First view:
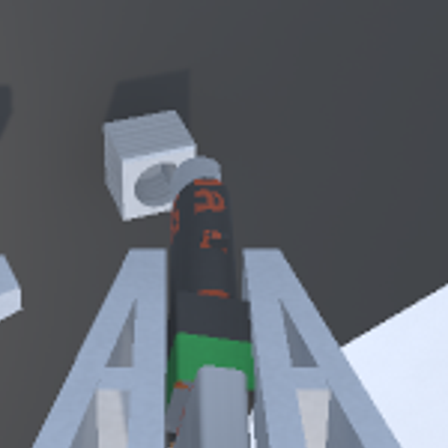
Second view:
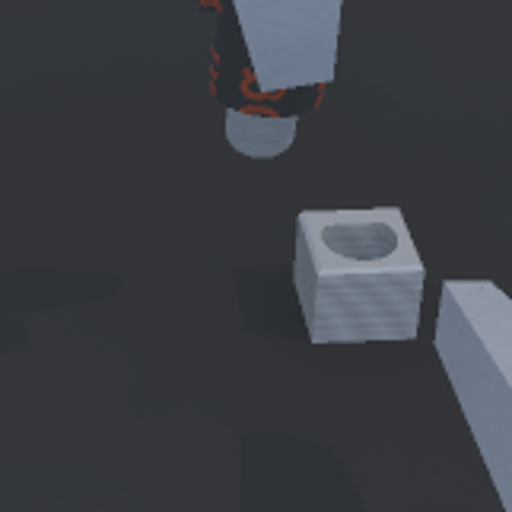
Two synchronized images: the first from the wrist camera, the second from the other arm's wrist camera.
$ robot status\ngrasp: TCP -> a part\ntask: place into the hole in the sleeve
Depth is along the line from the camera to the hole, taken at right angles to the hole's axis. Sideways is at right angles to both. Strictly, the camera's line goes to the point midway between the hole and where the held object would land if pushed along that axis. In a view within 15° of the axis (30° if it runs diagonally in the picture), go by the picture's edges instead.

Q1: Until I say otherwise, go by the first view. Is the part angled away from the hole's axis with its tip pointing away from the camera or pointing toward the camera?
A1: away
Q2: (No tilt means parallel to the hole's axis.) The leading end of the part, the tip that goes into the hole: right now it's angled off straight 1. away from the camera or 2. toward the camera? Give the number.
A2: 1
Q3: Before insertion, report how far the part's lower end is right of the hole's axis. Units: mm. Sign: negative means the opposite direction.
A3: 4.6
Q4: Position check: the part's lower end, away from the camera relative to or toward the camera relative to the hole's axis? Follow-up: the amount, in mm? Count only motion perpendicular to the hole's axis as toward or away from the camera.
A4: toward, 9.0 mm
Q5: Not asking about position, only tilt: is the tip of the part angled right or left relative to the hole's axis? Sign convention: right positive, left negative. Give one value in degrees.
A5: 17.5
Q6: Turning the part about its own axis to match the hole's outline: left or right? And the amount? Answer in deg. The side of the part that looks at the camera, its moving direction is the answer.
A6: left, 11.4°
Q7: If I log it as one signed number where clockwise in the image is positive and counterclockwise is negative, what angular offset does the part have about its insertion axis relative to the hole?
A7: 11.4°
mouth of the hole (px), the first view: (160, 184)
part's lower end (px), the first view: (199, 177)
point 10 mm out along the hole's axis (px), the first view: (186, 233)
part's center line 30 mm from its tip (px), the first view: (206, 377)
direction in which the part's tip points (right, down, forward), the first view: [0.00, -0.58, 0.82]
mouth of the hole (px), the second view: (359, 237)
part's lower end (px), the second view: (259, 132)
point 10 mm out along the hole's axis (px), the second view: (368, 150)
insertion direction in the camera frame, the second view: [0.05, 0.85, 0.52]
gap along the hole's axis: 12.1 mm
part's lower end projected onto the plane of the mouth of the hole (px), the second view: (253, 237)
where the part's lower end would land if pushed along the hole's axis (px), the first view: (165, 120)
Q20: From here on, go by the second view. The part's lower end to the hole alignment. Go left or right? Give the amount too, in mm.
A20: right, 9.9 mm
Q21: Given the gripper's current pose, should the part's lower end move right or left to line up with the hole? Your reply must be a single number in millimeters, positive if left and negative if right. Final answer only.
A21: -9.9
